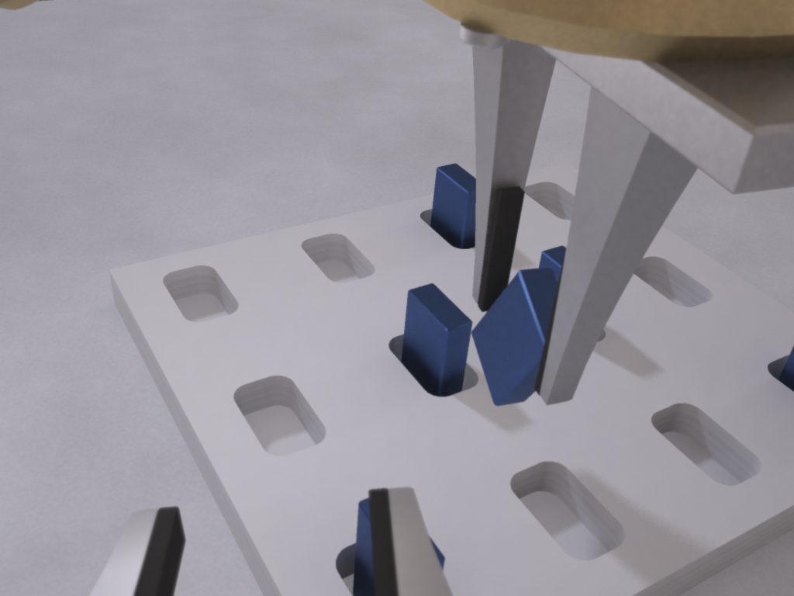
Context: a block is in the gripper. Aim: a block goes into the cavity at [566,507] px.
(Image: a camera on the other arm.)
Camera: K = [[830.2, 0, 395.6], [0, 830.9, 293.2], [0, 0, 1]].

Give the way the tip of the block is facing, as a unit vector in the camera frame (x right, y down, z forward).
[-0.26, 0.47, 0.85]
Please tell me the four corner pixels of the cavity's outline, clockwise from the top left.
(501, 479), (555, 455), (634, 538), (578, 567)
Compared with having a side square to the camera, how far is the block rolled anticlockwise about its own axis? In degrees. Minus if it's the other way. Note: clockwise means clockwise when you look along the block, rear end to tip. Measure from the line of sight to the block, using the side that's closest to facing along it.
-34
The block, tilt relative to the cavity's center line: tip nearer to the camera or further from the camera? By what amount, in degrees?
further, 21°
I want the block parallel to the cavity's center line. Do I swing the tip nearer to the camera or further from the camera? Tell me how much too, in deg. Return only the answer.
nearer, 21°
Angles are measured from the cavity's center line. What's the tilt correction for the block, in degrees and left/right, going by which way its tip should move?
18° right
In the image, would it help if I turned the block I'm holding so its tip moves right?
Yes
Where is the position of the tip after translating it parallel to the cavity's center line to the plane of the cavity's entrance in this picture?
(485, 429)
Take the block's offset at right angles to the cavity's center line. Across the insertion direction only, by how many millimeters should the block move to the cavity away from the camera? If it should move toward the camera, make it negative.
-13.4 mm
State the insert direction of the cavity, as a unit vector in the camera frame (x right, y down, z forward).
[-0.07, 0.81, 0.58]
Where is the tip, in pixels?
(497, 366)
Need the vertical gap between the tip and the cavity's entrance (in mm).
15.4 mm
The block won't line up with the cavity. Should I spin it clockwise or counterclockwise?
Spin it 11° counterclockwise.
